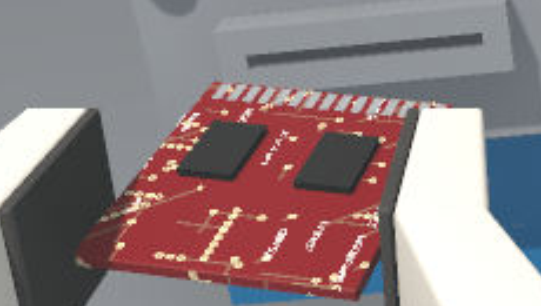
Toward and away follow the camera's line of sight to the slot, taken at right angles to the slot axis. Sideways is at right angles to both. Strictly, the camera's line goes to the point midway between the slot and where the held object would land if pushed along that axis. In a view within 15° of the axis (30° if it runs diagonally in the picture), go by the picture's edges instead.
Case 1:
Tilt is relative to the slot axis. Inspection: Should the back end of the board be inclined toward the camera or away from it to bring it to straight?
The back end should be inclined 15° toward the camera.
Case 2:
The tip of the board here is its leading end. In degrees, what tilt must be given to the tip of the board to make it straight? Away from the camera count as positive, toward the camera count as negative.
+15°
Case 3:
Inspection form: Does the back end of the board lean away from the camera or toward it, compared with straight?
The back end leans 15° away from the camera.
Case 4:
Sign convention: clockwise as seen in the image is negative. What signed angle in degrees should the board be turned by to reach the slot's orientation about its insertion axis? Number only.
6
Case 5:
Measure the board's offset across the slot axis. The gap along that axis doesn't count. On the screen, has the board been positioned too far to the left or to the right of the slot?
It has been positioned too far to the left.
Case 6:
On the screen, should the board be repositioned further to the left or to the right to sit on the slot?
It should be repositioned further to the right.
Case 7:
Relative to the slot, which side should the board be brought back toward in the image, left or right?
Right
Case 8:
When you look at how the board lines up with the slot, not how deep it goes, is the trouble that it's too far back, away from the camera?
Yes
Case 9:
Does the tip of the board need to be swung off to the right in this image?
No.
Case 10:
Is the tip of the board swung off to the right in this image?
Yes.
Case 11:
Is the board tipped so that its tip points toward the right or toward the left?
Its tip points toward the right.
